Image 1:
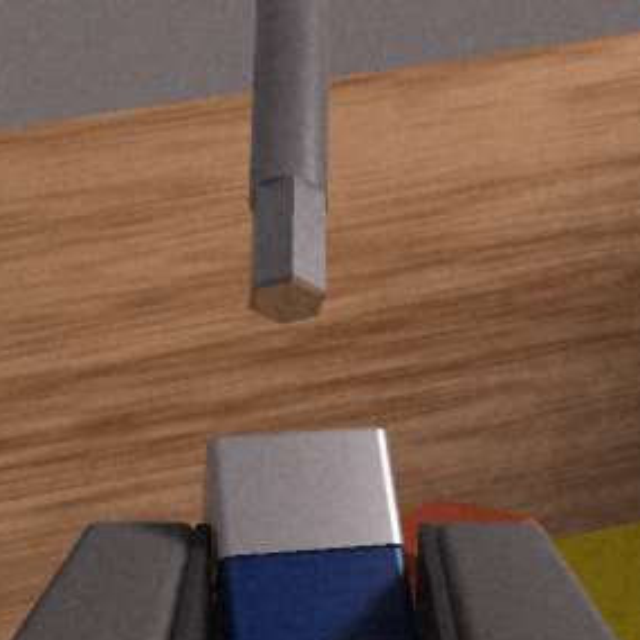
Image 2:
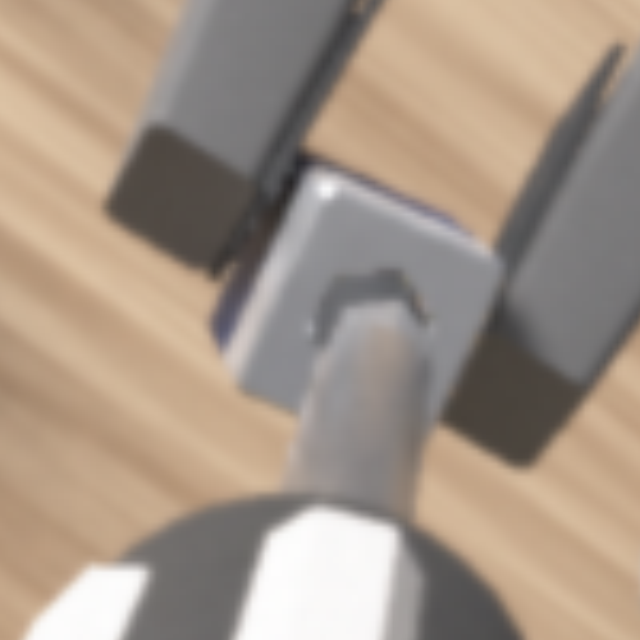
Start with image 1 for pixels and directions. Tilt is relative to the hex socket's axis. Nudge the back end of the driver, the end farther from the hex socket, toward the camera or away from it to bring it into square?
Toward the camera
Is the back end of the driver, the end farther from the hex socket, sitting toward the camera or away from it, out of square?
Away from it
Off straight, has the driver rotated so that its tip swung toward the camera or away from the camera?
Toward the camera
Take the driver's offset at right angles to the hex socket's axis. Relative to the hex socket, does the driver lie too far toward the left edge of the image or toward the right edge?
It lies too far toward the right edge.
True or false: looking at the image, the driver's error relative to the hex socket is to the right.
True
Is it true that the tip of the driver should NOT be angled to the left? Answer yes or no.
yes
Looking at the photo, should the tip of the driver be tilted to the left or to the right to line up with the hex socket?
To the right.
